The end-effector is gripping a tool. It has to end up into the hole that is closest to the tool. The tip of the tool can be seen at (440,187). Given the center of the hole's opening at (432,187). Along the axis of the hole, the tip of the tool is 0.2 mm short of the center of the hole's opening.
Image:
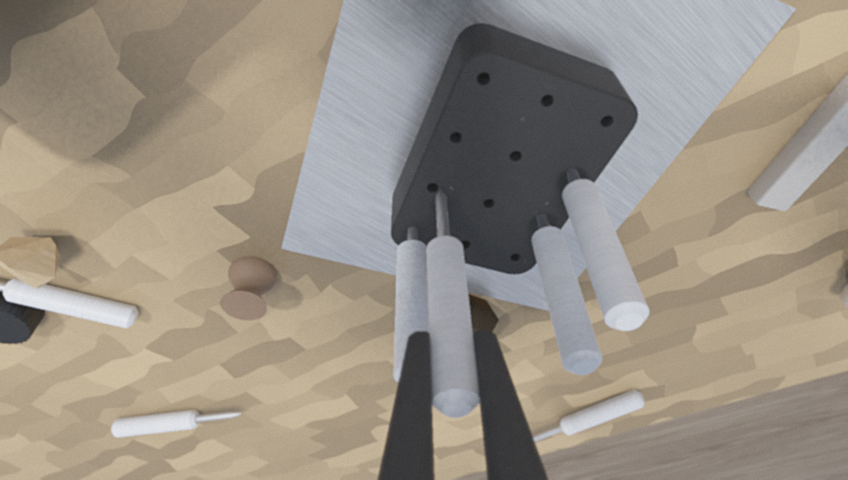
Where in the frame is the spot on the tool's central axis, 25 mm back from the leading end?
(443,238)
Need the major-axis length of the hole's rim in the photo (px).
12
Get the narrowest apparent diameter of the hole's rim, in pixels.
10
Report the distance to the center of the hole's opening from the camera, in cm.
17.4 cm
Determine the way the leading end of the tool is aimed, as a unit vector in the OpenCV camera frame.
[-0.03, -0.67, 0.74]
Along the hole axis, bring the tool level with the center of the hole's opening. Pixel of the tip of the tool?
(440,187)
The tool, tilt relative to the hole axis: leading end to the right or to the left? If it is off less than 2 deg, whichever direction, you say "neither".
neither
